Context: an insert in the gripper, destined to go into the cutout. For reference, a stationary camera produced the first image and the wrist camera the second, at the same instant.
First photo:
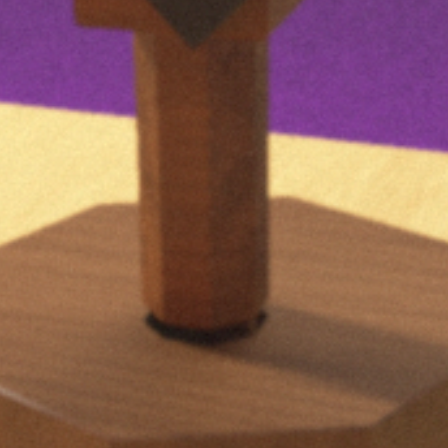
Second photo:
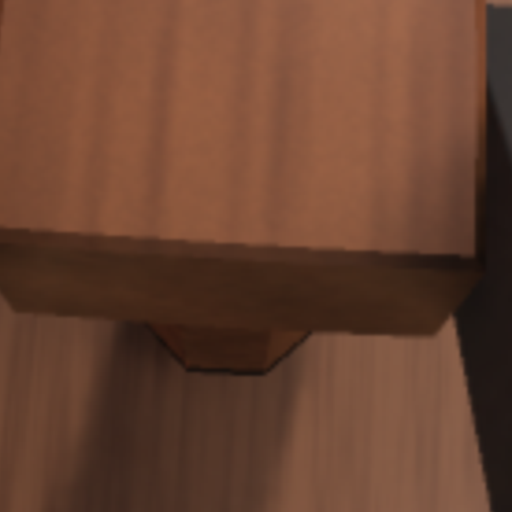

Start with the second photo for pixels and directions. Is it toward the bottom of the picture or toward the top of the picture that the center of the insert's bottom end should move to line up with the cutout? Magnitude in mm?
0 mm
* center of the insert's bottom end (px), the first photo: (206, 304)
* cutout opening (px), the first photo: (206, 317)
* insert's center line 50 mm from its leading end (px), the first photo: (202, 88)
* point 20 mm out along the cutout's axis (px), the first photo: (205, 234)
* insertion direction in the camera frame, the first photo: [0.03, 0.90, 0.43]
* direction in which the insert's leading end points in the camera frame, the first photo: [0.04, 0.90, 0.44]
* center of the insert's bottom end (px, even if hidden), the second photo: (230, 281)
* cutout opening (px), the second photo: (230, 285)
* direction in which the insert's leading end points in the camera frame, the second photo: [-0.08, 0.39, 0.92]
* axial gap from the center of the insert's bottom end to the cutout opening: 3 mm
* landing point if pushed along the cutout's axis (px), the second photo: (230, 285)
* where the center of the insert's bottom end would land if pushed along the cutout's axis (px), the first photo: (206, 317)
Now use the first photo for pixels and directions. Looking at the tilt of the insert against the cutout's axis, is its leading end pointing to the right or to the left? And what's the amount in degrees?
0°
